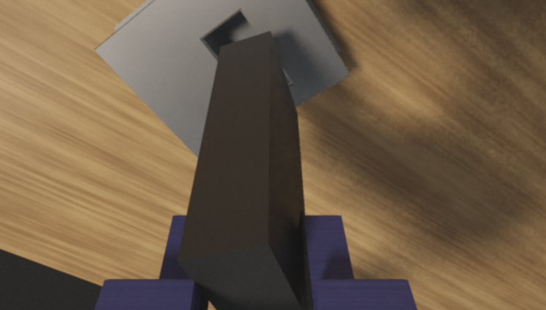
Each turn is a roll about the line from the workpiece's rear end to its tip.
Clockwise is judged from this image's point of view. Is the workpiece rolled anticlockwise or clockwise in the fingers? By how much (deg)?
anticlockwise, 18.5 degrees
